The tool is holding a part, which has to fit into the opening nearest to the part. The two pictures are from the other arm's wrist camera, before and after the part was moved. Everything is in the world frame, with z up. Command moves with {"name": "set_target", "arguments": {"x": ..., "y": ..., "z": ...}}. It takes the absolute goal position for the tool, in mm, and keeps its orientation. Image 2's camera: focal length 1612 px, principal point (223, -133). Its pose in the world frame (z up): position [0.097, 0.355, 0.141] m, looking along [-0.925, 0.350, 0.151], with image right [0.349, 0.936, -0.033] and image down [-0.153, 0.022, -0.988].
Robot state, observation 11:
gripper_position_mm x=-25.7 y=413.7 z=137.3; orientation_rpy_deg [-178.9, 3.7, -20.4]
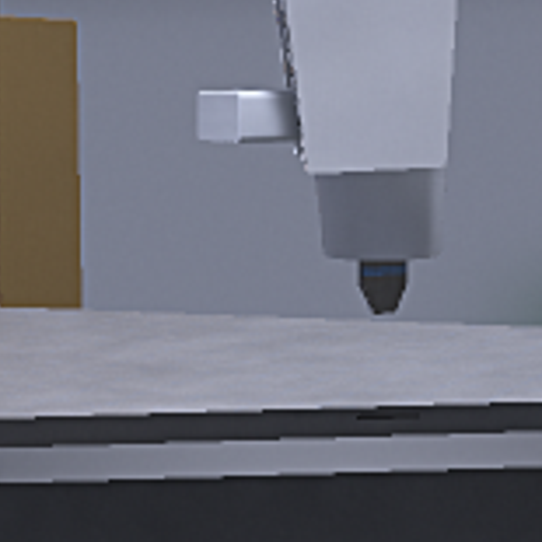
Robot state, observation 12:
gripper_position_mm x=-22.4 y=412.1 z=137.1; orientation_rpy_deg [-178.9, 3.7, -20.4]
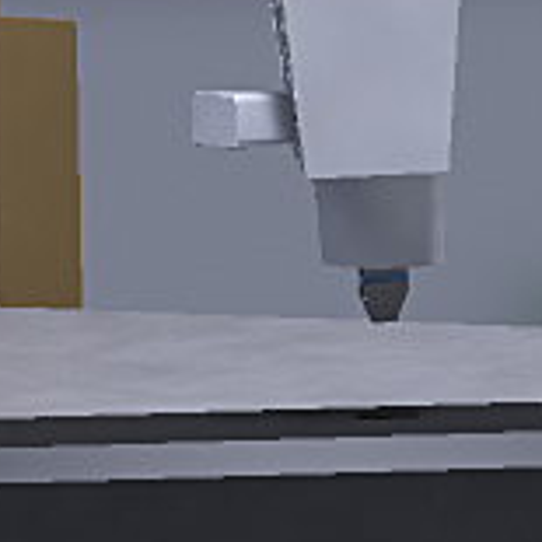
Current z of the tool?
137.1
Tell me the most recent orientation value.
[-178.9, 3.7, -20.4]
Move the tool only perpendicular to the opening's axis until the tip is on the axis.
{"name": "set_target", "arguments": {"x": -23.9, "y": 412.8, "z": 137.2}}
